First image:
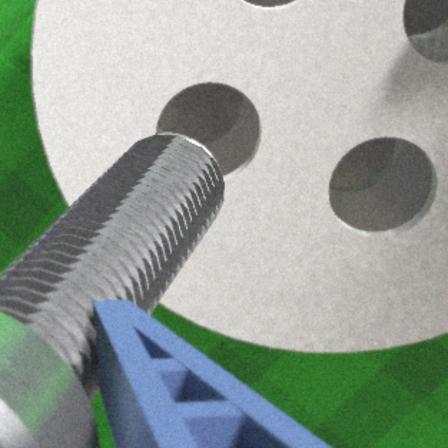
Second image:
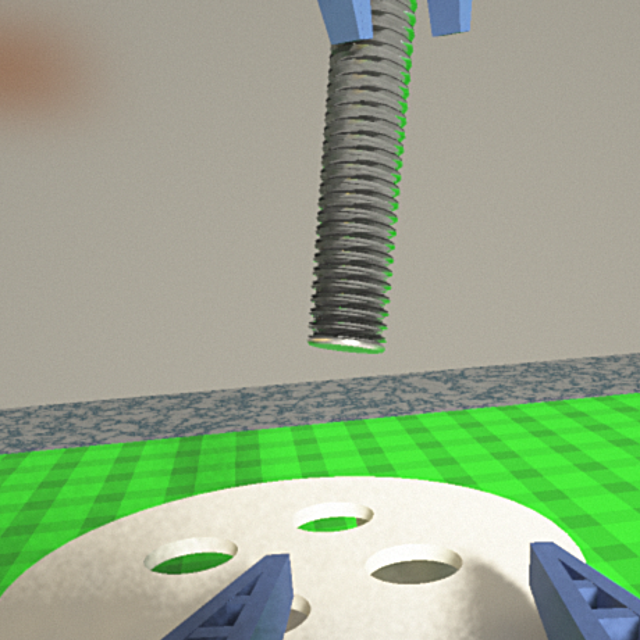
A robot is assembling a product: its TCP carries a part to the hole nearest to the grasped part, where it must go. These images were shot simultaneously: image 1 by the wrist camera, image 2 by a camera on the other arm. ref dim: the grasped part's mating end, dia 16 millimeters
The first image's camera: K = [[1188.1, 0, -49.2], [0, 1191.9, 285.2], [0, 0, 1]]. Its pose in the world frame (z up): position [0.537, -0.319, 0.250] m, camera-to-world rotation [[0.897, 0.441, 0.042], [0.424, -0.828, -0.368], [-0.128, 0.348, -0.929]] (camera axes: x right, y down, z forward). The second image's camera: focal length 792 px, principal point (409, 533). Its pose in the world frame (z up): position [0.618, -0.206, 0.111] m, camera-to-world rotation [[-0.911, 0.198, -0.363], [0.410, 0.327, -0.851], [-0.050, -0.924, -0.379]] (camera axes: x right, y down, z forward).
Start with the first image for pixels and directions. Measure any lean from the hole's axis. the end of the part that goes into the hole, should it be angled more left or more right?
left

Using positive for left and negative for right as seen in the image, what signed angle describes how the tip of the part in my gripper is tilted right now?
-16.7°

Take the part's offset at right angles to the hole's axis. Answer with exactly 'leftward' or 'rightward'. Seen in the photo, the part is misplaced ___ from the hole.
leftward

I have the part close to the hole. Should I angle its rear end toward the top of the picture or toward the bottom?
Top

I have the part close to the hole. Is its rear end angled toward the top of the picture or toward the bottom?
Bottom
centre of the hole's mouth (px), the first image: (208, 134)
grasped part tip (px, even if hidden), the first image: (170, 185)
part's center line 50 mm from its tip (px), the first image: (49, 329)
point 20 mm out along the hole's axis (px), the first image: (217, 164)
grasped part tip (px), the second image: (346, 348)
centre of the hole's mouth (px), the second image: (332, 516)
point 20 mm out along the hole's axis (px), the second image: (323, 422)
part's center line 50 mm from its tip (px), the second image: (369, 79)
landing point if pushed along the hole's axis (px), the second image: (358, 506)
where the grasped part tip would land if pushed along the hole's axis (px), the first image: (161, 131)
